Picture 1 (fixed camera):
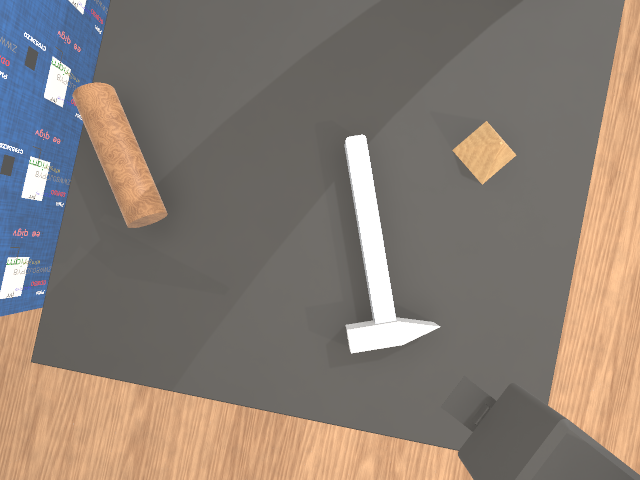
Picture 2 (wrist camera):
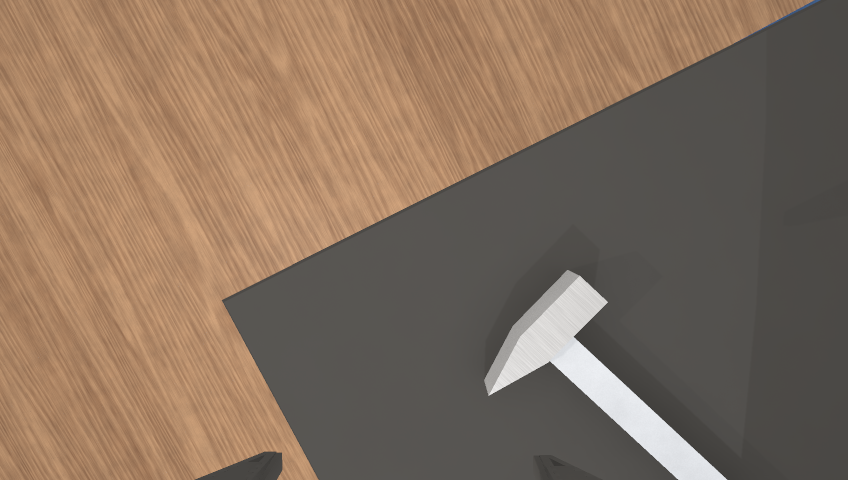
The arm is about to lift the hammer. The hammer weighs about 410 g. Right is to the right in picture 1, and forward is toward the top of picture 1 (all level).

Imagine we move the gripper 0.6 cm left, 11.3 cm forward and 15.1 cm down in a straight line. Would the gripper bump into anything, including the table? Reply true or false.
true
